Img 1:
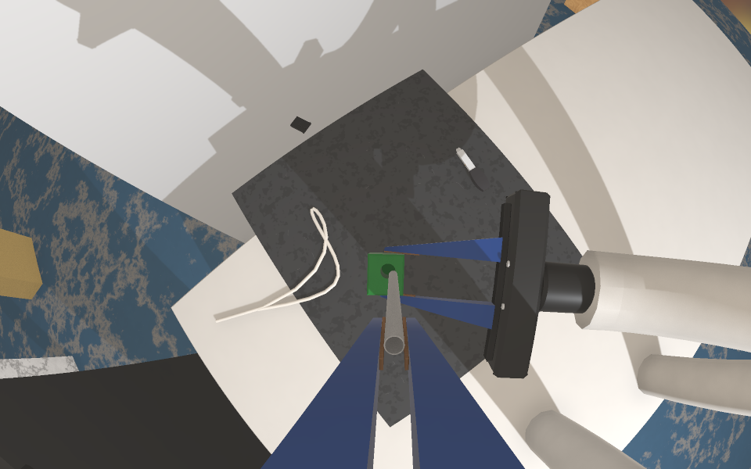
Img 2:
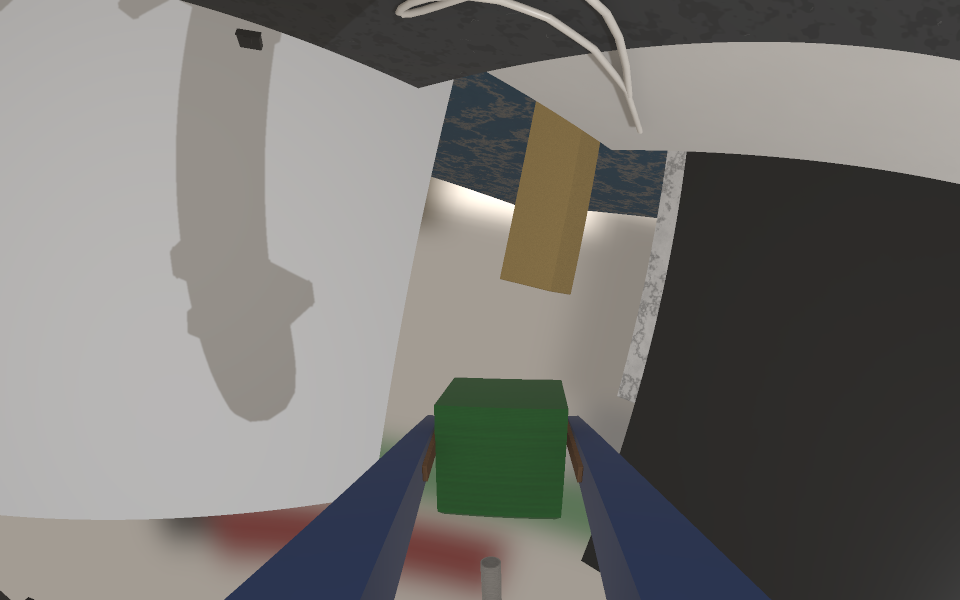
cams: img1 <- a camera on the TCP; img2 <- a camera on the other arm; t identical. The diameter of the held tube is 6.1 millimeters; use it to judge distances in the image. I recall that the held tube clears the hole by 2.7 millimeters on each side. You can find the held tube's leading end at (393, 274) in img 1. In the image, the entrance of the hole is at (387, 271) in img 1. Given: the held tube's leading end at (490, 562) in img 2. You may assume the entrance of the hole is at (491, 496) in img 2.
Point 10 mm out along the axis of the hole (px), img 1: (387, 272)
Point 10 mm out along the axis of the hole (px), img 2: (490, 525)
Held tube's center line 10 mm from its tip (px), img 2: (491, 586)
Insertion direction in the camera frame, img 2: [0.00, -1.00, -0.07]
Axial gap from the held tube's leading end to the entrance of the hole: 21.0 mm
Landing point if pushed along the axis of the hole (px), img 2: (491, 503)
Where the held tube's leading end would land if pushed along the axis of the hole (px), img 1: (393, 272)

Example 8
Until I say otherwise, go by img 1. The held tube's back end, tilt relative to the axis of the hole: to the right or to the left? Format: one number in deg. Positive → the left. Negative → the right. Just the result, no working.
0

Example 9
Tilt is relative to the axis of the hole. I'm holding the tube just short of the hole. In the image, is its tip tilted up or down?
Up

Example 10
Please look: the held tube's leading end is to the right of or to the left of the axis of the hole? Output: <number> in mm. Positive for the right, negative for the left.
3.9
